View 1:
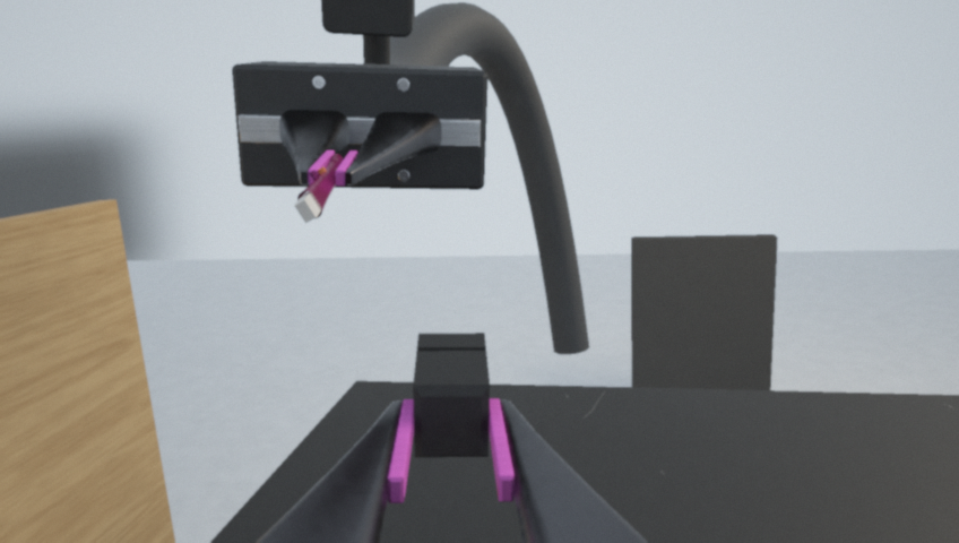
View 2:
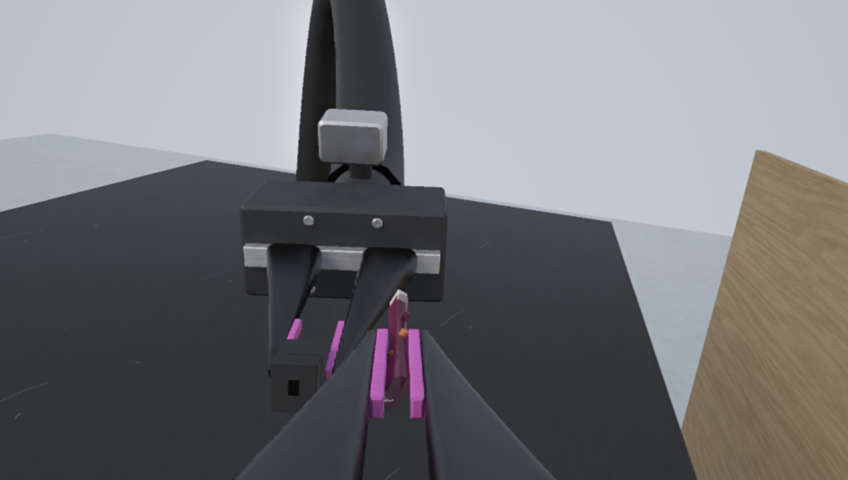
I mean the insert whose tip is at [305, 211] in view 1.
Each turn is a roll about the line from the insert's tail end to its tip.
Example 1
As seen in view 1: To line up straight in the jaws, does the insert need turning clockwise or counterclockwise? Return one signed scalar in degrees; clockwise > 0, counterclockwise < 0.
30
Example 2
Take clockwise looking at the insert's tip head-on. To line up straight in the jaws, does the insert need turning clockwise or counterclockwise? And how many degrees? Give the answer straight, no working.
clockwise, 30°
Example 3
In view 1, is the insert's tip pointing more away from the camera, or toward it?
toward
